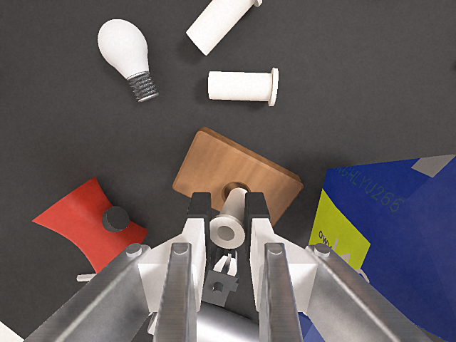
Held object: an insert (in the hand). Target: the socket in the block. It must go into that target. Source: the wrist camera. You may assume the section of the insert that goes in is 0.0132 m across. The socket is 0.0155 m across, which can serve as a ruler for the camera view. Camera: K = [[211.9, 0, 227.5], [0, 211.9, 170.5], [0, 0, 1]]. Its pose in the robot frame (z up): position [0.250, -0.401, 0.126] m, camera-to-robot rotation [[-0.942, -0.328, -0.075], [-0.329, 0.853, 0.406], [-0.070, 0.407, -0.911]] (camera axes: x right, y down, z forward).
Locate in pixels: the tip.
x=239, y=197

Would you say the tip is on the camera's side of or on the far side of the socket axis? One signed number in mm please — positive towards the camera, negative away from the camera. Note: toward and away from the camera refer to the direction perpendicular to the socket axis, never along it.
0.4

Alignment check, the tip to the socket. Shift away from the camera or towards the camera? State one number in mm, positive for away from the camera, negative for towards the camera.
0.4

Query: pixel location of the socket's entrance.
x=236, y=195

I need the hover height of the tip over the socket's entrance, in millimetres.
3.7

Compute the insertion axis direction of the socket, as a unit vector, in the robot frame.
[0.00, 0.00, -1.00]

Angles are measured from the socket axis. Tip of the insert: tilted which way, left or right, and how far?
10° to the right

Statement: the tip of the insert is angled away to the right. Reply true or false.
true

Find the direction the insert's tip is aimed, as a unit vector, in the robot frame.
[-0.17, -0.04, -0.98]

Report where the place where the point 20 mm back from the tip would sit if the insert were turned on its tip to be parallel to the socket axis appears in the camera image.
x=238, y=218

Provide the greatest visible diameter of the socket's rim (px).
25

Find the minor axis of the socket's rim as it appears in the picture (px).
22

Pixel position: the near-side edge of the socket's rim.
x=236, y=183

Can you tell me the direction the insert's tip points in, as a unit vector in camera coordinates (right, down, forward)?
[0.24, -0.38, 0.89]

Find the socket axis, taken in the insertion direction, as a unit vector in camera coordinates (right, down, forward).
[0.07, -0.41, 0.91]

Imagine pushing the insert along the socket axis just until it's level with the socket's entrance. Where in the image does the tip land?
x=239, y=194
